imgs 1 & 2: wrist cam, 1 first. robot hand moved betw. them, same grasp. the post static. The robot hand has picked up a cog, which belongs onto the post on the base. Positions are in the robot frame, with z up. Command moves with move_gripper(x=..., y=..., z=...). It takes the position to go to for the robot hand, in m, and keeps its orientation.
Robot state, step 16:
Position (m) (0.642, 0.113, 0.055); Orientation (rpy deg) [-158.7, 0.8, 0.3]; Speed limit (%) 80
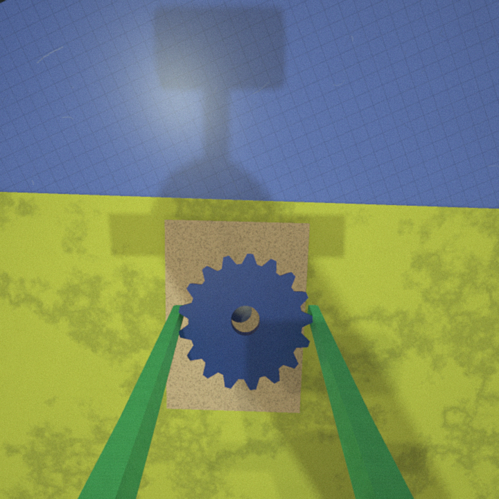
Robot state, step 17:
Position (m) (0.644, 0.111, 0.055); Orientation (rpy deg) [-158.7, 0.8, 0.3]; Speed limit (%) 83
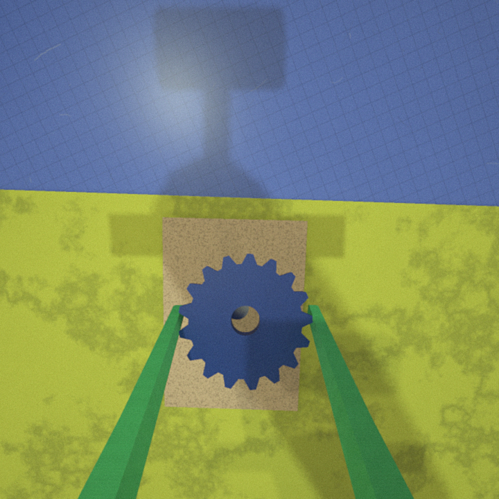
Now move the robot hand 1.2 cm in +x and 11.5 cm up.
move_gripper(x=0.656, y=0.111, z=0.170)

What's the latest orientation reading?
[-158.7, 0.8, 0.3]

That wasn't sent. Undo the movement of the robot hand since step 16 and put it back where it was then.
move_gripper(x=0.642, y=0.113, z=0.055)
